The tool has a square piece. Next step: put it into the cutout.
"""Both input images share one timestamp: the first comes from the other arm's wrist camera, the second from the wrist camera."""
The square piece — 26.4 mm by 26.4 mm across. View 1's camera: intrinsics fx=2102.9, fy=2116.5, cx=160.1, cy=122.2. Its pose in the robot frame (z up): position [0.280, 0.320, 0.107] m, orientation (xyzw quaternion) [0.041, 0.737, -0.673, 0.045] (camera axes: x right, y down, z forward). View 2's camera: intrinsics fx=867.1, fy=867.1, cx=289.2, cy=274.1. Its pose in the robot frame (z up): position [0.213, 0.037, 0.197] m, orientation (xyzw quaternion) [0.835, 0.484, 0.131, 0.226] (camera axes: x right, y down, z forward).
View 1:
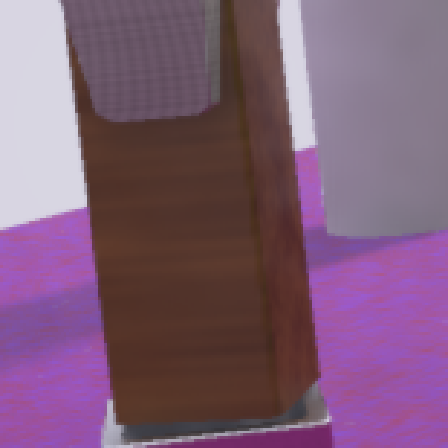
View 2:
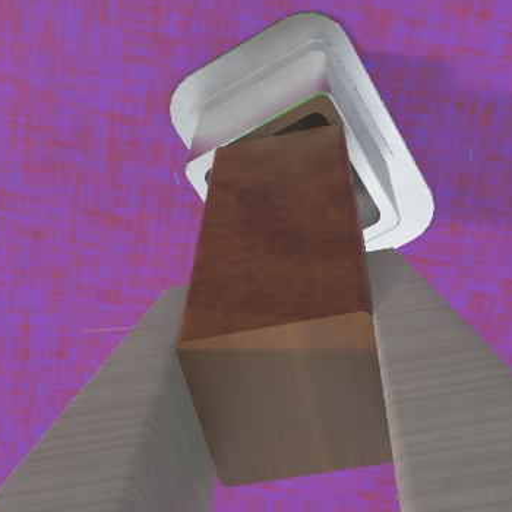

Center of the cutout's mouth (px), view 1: (213, 408)
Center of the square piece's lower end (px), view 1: (219, 399)
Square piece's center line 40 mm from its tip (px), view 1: (188, 143)
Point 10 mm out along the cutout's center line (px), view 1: (205, 344)
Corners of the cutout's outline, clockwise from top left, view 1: (124, 398), (297, 377), (309, 418), (121, 440)
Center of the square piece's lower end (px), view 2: (290, 194)
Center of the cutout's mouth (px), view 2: (293, 197)
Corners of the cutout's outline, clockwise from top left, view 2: (200, 174), (320, 108), (384, 219), (269, 276)
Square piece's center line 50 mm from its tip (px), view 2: (291, 330)
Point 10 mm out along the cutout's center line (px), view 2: (293, 218)
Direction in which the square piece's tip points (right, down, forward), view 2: [0.00, -0.50, 0.86]
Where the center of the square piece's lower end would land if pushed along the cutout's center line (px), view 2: (290, 192)
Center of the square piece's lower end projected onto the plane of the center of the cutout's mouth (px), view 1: (220, 407)
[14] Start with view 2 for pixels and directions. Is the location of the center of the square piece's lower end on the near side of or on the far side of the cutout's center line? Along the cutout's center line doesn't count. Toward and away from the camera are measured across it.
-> Near side
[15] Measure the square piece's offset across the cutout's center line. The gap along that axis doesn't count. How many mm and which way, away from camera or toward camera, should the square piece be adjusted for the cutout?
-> 1.0 mm away from the camera.
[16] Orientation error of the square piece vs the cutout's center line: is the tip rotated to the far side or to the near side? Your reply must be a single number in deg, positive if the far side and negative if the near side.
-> 0
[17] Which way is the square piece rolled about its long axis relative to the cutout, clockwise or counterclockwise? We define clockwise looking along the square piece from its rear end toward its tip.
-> Clockwise
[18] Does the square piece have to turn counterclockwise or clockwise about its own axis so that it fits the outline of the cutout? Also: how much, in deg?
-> Counterclockwise, 18°
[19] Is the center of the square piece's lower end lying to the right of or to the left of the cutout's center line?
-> Left
